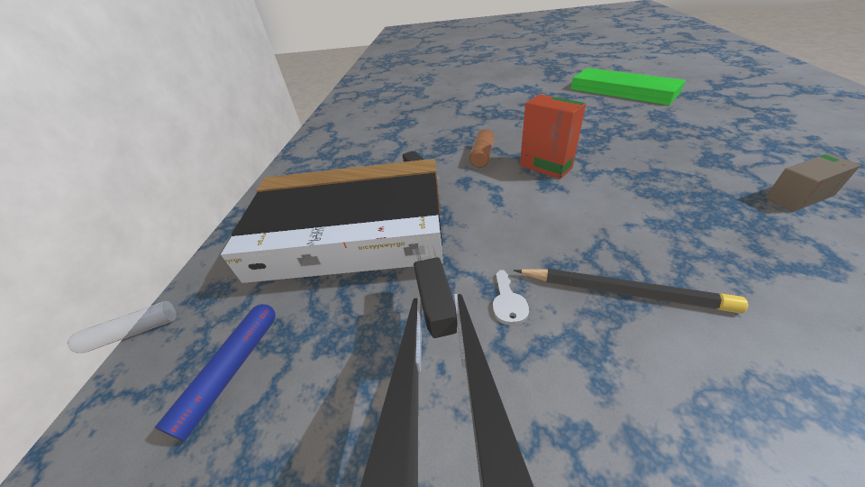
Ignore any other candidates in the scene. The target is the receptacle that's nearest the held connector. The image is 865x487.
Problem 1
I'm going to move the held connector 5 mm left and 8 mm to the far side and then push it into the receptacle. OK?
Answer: Not yet. Tilt the held connector's tail end 8.2° left and 6.6° to the far side, pivoting on its leading end. Then make that move, and push it straight in.
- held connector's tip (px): [423, 251]
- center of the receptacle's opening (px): [414, 250]
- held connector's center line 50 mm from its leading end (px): [441, 320]
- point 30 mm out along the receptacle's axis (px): [414, 290]
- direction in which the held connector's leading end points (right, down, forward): [-0.18, -0.58, 0.79]
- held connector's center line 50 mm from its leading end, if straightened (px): [425, 329]
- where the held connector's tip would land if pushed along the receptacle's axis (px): [423, 240]
